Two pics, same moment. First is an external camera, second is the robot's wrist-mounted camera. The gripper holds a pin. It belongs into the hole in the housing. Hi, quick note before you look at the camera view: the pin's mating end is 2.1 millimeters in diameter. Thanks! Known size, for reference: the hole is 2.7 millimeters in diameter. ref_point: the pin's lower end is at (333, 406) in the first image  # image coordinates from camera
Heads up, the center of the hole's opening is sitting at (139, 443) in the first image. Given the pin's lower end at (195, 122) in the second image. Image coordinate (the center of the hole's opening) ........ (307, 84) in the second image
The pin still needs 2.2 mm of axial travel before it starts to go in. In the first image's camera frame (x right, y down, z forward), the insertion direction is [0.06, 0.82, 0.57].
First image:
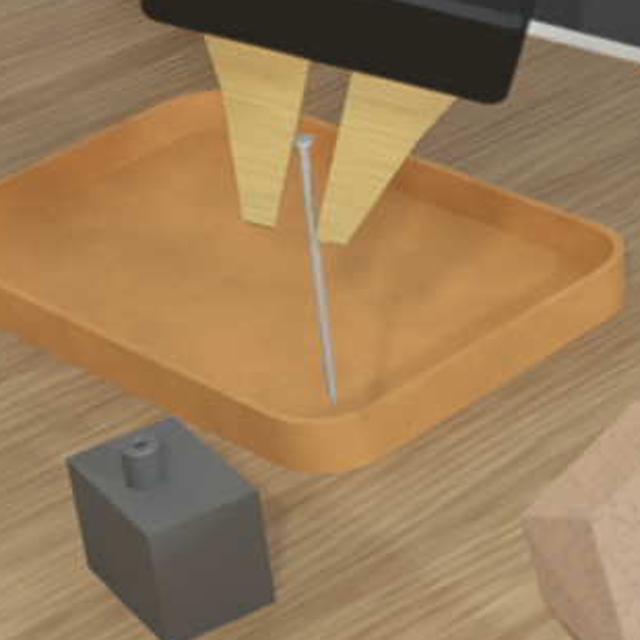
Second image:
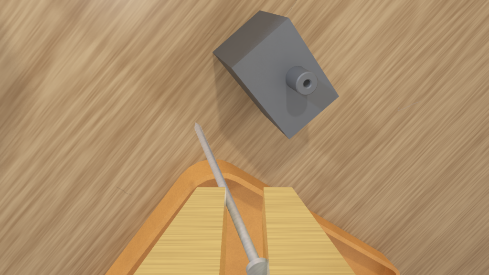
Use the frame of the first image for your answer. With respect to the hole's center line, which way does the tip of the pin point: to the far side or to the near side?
Near side
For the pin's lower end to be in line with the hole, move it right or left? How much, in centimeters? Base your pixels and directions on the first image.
4.1 cm left
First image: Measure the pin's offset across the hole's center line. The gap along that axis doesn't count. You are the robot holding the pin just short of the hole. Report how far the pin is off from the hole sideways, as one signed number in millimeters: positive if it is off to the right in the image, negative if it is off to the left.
+41 mm
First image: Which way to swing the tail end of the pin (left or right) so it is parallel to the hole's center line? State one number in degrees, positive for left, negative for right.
1
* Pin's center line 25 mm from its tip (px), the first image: (320, 296)
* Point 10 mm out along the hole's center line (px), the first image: (131, 402)
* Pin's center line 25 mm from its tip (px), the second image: (214, 166)
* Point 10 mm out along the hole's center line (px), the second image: (321, 92)
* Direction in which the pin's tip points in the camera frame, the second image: [-0.31, -0.49, 0.81]
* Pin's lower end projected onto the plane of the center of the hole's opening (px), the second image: (194, 120)
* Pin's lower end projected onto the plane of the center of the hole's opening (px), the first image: (334, 415)
